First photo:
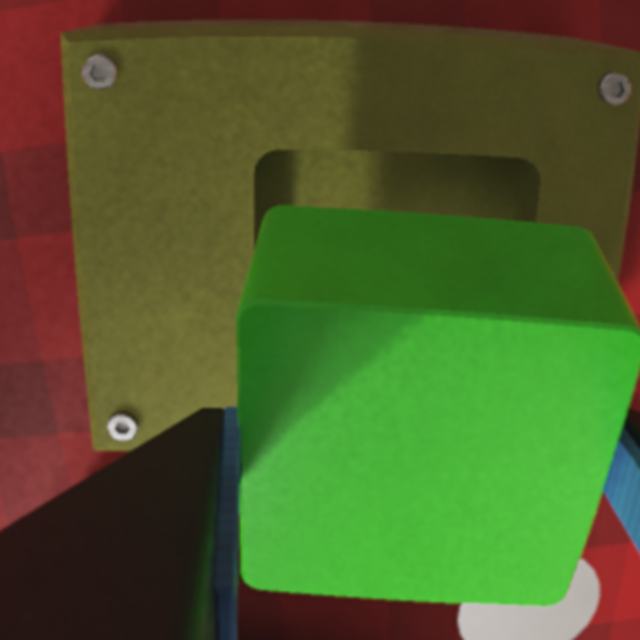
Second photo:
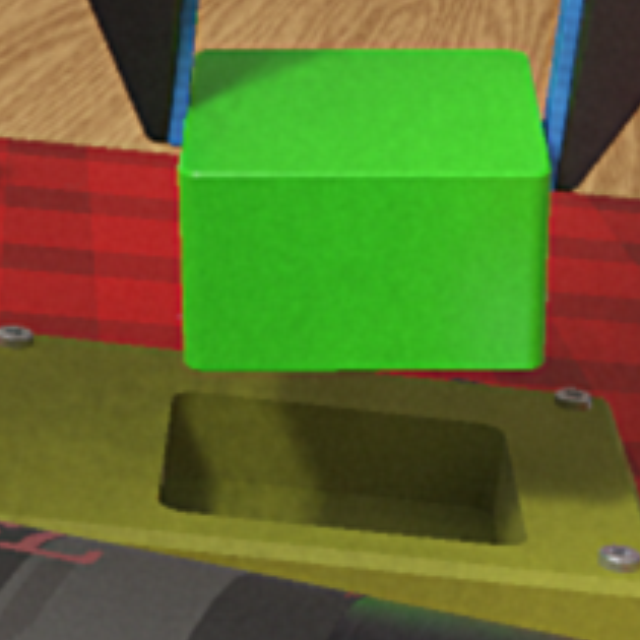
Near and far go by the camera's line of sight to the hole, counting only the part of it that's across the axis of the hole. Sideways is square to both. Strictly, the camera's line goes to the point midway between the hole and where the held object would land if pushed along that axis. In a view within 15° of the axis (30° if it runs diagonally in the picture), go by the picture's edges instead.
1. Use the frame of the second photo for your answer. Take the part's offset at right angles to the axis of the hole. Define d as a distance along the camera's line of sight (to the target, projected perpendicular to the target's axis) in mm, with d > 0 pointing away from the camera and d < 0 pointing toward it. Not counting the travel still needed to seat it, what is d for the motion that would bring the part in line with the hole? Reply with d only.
1.1
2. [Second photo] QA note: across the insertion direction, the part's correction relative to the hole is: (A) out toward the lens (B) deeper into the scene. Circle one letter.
B
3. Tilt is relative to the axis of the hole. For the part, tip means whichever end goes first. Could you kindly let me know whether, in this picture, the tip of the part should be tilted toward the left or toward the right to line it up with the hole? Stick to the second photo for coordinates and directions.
The tip should be tilted toward the left.
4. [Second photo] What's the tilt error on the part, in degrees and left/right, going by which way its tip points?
7° right
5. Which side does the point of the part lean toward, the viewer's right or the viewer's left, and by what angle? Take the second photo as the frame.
The viewer's right, 7°
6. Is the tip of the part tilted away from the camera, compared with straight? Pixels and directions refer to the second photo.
Yes
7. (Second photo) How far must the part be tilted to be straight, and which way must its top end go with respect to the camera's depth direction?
9 degrees, top end away from the camera
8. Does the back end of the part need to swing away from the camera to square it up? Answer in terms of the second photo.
Yes
